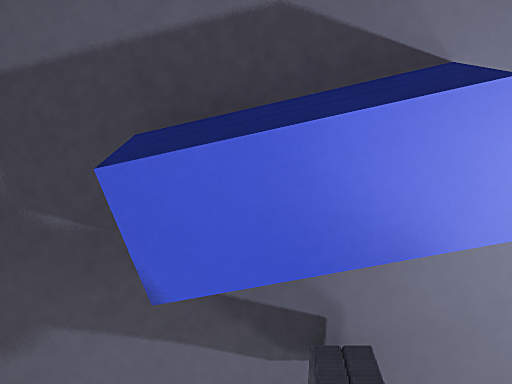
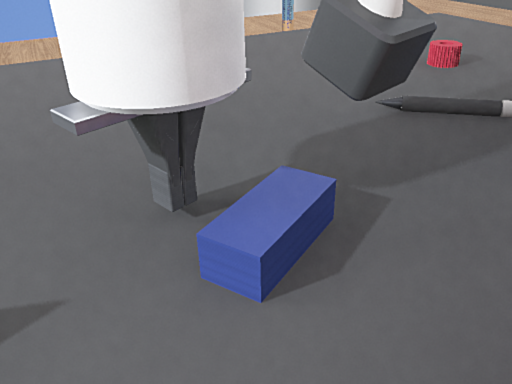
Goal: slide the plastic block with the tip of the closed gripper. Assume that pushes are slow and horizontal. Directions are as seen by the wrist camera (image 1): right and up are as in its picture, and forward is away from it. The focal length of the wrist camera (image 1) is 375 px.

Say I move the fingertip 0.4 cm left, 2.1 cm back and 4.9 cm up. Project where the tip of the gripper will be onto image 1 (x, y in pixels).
[340, 185]

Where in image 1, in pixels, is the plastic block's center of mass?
[304, 182]

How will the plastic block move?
It slides, and turns counterclockwise by about 10° (seen from above).
